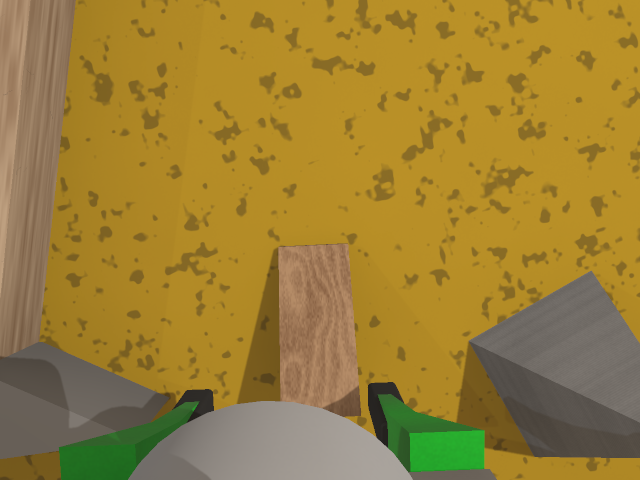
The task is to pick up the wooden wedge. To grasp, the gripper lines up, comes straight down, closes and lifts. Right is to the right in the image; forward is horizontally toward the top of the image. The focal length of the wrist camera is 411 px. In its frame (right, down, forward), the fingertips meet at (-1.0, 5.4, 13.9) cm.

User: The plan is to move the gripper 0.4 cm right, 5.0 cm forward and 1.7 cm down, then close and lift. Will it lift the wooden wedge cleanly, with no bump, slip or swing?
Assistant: No

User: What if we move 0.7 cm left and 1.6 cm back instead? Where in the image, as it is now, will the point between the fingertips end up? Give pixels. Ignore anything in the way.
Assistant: (271, 445)

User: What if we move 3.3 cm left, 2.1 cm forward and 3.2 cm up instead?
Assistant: (154, 379)
